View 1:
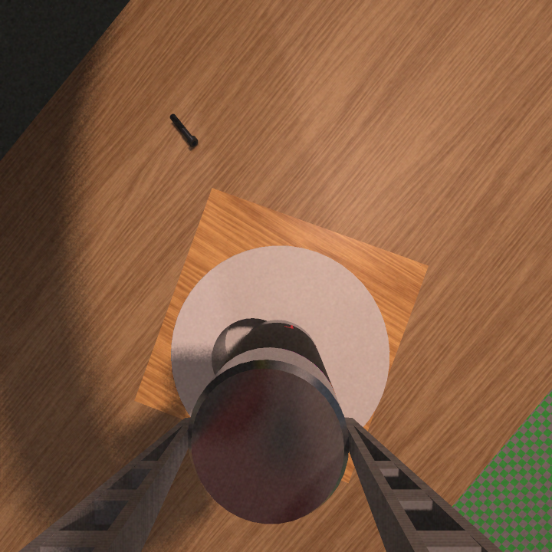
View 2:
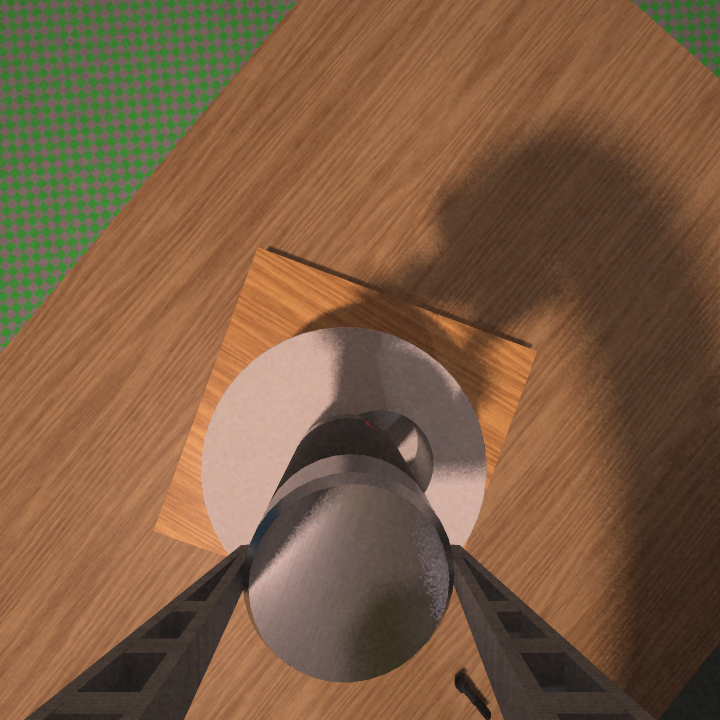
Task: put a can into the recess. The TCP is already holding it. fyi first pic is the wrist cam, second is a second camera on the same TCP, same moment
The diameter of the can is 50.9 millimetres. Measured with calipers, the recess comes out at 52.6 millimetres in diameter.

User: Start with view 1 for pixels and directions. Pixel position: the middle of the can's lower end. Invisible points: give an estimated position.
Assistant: [278, 359]
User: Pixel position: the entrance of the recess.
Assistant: [252, 359]
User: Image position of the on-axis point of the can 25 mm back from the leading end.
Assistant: [275, 376]
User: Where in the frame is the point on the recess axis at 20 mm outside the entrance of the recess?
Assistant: [247, 372]
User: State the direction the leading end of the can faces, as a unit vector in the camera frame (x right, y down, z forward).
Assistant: [0.06, 0.01, 1.00]
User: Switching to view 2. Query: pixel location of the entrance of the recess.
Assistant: [380, 463]
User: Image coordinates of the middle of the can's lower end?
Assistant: [346, 465]
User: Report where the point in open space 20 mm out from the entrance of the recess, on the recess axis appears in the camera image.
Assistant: [384, 481]
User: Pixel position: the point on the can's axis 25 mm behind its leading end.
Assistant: [347, 489]
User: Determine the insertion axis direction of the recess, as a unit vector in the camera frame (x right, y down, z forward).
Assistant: [-0.02, -0.01, 1.00]
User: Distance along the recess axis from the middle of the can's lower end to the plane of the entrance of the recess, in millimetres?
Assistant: 1.1 mm
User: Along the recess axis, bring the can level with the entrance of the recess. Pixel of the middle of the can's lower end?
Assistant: [346, 464]
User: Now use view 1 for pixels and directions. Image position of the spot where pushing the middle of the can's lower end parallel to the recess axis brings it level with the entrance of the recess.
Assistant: [278, 359]
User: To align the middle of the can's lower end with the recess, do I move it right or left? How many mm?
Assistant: 15.9 mm left
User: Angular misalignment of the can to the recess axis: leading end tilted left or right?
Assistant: right
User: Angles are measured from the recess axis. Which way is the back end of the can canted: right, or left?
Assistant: It's canted left.
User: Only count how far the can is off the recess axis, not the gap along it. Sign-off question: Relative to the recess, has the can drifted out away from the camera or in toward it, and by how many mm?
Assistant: In toward the camera, 3.4 mm
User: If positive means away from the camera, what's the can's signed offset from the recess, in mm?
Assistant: -3.4 mm
